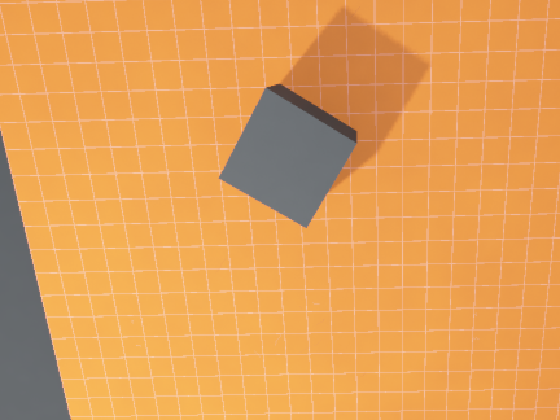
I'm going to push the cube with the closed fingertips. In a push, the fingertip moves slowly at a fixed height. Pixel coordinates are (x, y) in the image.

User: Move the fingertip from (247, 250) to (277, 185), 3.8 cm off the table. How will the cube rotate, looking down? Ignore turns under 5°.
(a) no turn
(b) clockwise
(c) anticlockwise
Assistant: a
